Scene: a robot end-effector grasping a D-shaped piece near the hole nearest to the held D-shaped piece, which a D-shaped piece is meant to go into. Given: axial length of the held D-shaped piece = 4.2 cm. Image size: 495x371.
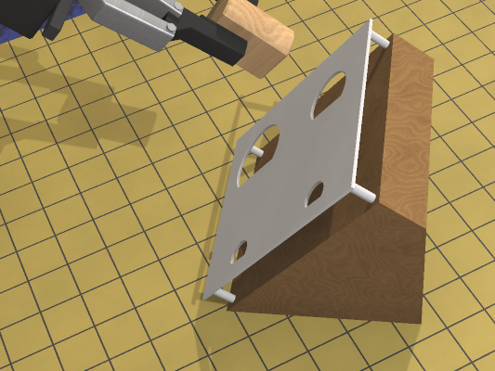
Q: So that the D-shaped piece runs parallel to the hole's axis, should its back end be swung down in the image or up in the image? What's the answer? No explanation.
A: Down
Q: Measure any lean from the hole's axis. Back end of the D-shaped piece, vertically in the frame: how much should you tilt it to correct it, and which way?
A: 2°, down
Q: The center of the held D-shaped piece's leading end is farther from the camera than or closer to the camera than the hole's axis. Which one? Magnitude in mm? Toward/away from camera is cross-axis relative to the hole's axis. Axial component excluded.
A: 1 mm closer
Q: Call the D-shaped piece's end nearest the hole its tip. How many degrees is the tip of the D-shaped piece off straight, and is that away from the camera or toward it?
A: 2°, toward the camera
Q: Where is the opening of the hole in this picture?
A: (328, 96)
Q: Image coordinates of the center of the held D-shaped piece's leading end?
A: (278, 56)
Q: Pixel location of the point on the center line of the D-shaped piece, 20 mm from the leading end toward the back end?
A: (248, 37)
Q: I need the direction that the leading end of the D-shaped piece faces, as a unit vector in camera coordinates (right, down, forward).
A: [0.80, 0.49, 0.35]
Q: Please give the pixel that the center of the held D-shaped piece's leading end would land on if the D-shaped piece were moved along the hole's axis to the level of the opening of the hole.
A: (332, 89)
